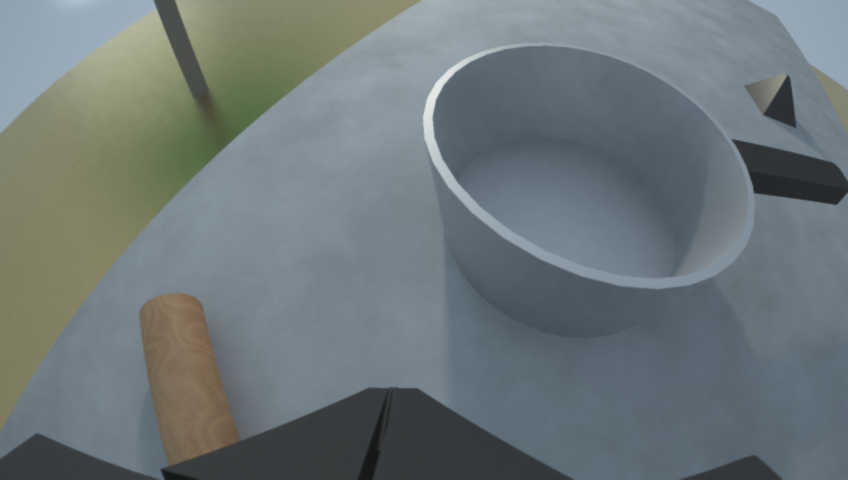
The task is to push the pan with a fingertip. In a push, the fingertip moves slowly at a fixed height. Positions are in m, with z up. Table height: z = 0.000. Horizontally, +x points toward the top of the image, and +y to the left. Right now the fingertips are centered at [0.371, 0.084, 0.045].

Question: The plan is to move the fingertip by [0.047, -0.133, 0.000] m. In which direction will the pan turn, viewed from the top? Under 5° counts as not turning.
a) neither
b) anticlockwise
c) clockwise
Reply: b

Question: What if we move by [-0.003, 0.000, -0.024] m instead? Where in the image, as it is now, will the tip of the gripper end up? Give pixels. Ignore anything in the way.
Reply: [400, 428]
